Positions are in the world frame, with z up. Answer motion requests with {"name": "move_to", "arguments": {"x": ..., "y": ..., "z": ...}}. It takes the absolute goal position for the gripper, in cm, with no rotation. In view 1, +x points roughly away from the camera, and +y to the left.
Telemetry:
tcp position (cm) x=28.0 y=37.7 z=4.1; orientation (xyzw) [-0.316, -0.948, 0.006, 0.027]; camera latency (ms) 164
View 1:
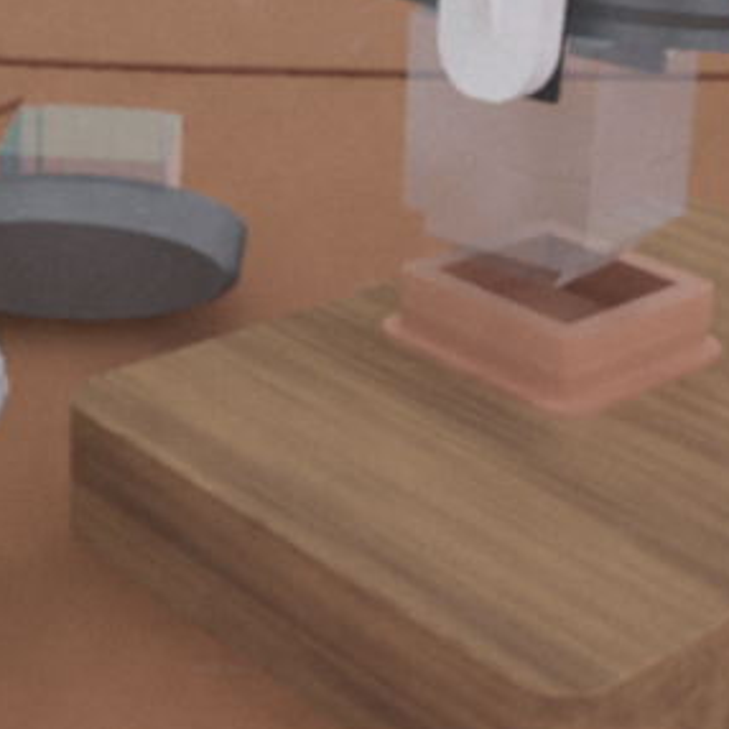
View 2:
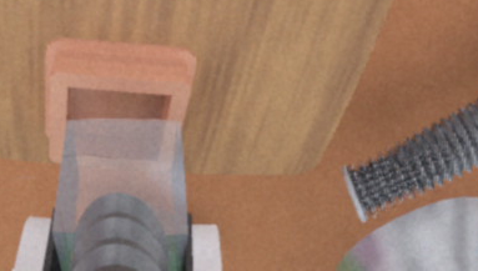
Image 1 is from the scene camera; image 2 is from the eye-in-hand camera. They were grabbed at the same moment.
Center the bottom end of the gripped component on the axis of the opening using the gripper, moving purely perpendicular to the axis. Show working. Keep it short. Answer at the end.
Now at x=28.0 y=37.7 z=4.1
Move by x=0.1 y=-0.3 z=0.0
x: 28.0 + 0.1 = 28.1
y: 37.7 - 0.3 = 37.4
z: 4.1 + 0.0 = 4.1
Answer: {"name": "move_to", "arguments": {"x": 28.1, "y": 37.4, "z": 4.1}}
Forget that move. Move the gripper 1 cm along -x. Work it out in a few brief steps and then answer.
Now at x=28.0 y=37.7 z=4.1
Move by x=-1.0 y=0.0 z=0.0
x: 28.0 - 1.0 = 27.0
y: 37.7 + 0.0 = 37.7
z: 4.1 + 0.0 = 4.1
Answer: {"name": "move_to", "arguments": {"x": 27.0, "y": 37.7, "z": 4.1}}
